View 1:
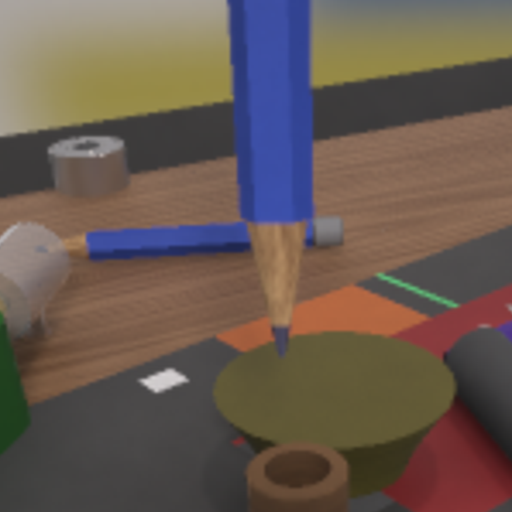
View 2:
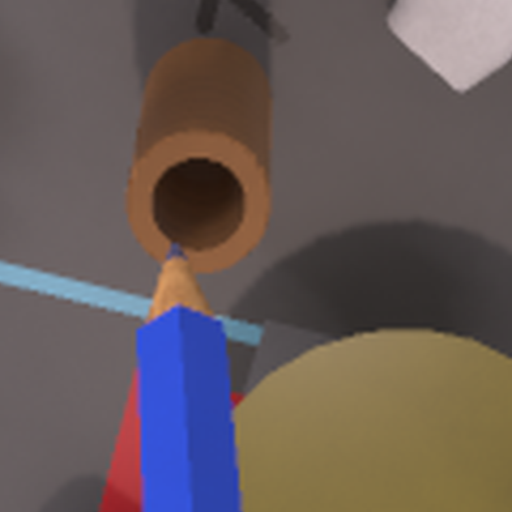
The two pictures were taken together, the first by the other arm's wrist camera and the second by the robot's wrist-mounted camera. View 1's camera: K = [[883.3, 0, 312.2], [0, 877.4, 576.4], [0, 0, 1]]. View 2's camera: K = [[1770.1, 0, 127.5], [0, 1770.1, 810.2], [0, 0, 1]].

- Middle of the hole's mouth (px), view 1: (297, 468)
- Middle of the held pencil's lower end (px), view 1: (281, 356)
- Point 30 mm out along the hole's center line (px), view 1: (289, 303)
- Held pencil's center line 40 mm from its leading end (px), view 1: (270, 51)
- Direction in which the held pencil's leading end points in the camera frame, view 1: [0.02, 0.85, 0.53]
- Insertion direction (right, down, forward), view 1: [0.03, 0.76, 0.65]
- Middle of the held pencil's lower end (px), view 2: (175, 246)
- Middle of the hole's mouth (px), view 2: (198, 205)
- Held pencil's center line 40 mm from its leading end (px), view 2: (189, 466)
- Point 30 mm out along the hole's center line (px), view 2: (188, 310)
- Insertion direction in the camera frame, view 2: [0.07, -0.65, 0.76]
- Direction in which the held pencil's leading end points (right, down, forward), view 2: [-0.02, -0.74, 0.67]
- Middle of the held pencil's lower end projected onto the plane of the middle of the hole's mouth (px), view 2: (183, 167)
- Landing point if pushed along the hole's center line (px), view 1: (289, 484)
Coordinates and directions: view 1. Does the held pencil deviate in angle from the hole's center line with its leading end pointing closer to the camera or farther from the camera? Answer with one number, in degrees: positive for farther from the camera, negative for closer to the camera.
-9
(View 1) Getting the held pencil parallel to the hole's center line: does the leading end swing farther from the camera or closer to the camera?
Farther
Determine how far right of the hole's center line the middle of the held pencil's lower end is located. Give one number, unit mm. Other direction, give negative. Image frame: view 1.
-2
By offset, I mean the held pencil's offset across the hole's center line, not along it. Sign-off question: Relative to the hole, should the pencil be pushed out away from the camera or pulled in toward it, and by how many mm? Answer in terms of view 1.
Out away from the camera, 5 mm
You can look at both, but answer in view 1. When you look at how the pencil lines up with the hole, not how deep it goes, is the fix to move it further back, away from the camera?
Yes
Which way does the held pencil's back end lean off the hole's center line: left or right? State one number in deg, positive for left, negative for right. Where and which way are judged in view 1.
-1
